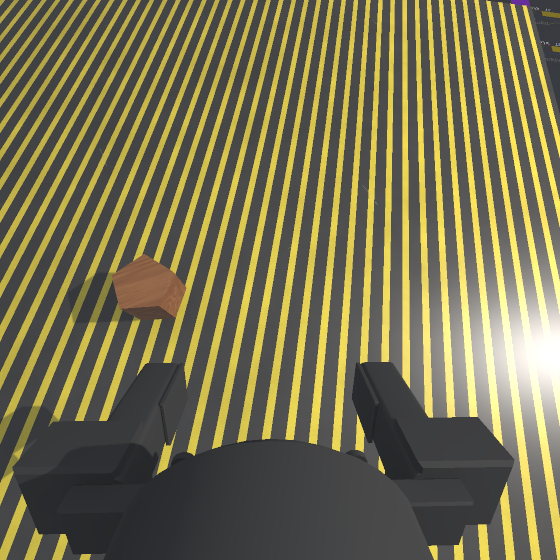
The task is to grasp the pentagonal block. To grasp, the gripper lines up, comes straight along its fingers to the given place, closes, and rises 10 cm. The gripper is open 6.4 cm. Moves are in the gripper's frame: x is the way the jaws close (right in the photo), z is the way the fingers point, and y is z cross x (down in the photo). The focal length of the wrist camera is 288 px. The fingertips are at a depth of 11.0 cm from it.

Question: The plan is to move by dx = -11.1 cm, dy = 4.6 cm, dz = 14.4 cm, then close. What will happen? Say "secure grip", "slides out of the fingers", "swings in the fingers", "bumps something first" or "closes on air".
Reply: secure grip

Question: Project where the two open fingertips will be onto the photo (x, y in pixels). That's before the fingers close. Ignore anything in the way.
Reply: (111, 316) and (183, 316)

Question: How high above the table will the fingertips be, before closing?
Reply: 1.9 cm

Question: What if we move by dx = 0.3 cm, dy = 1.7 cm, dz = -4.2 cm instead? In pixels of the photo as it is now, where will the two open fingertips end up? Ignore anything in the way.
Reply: (160, 542) and (401, 536)

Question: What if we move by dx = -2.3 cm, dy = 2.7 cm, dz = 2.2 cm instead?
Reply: (155, 396) and (288, 395)
